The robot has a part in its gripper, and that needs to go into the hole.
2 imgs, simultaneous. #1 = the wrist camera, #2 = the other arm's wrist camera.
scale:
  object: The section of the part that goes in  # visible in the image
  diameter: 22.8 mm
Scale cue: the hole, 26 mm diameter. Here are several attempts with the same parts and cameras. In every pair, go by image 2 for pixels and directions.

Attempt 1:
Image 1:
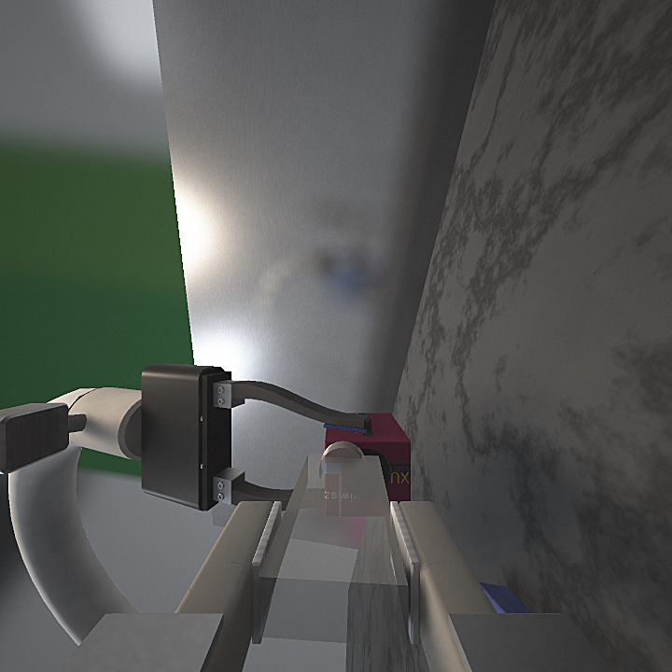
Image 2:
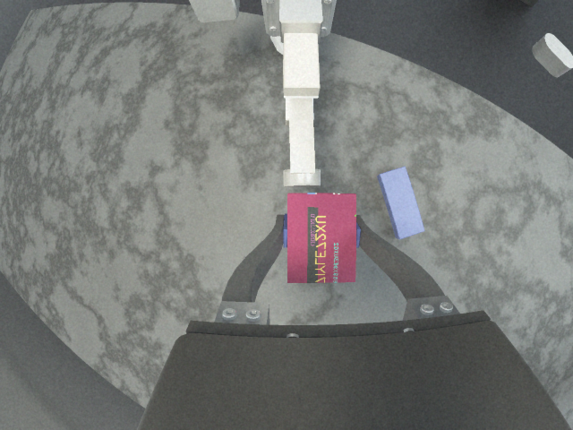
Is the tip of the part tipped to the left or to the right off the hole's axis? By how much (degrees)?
1 degree right
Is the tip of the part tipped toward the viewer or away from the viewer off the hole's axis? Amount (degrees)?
4 degrees away
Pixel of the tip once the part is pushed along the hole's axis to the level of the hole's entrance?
(302, 194)
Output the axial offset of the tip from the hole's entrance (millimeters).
5

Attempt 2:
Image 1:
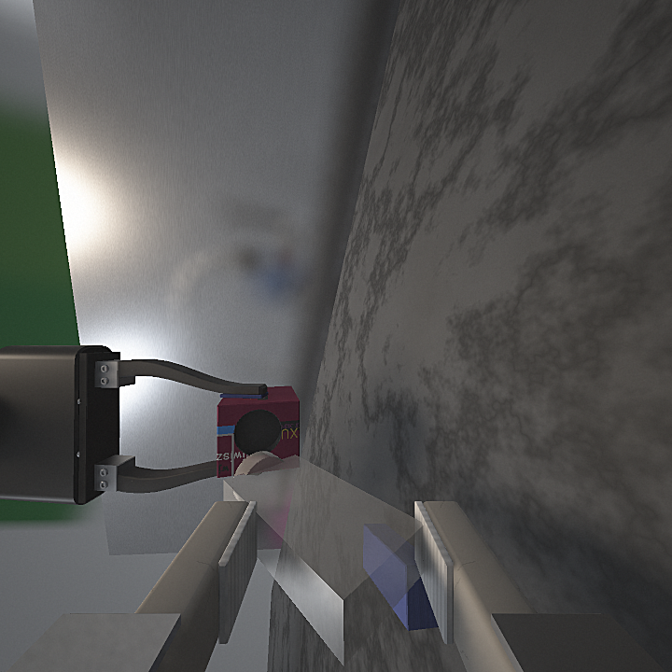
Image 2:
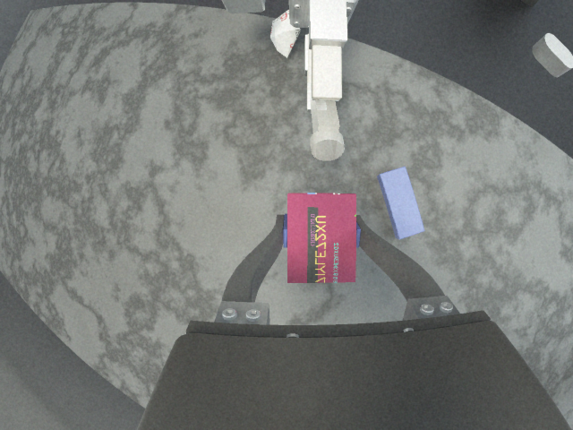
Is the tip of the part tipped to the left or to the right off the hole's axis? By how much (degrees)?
4 degrees right
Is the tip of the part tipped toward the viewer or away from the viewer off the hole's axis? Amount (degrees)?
28 degrees toward
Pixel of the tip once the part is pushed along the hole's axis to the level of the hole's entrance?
(328, 196)
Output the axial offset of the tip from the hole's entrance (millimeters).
31

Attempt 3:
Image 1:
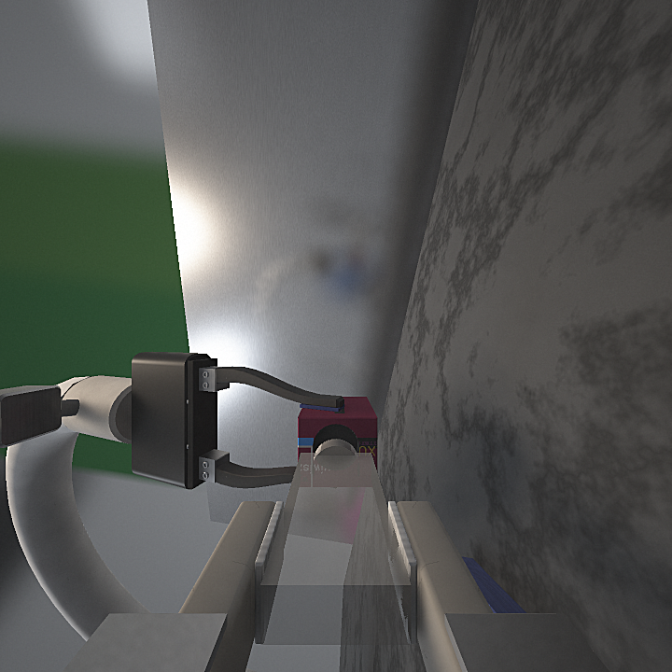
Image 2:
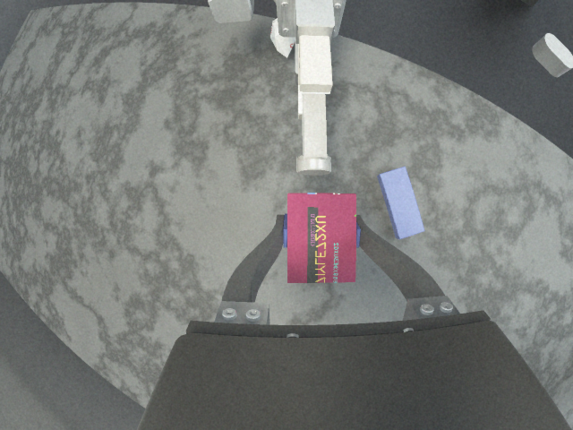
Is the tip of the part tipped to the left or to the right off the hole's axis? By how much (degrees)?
0 degrees
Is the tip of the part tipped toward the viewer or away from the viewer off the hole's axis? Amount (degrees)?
0 degrees
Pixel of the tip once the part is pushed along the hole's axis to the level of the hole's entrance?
(314, 196)
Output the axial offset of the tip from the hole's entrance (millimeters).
16

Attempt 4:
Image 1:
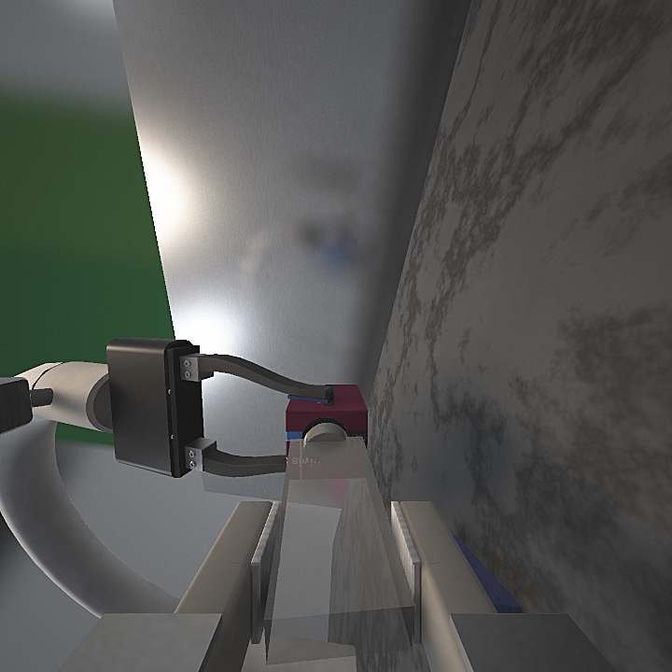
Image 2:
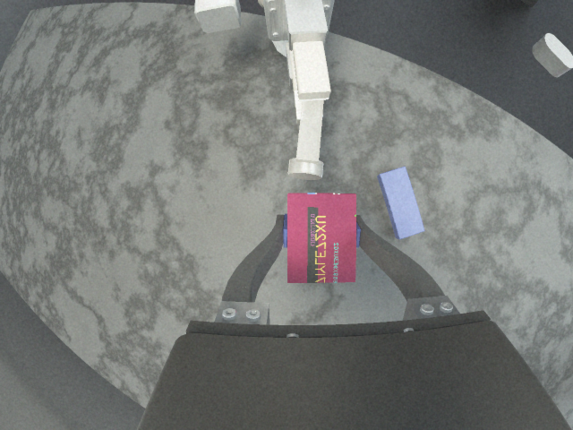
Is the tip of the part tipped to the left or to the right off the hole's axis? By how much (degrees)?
6 degrees left
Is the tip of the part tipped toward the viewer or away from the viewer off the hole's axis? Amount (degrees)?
3 degrees toward
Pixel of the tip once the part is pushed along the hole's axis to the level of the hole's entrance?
(305, 196)
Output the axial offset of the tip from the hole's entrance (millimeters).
13
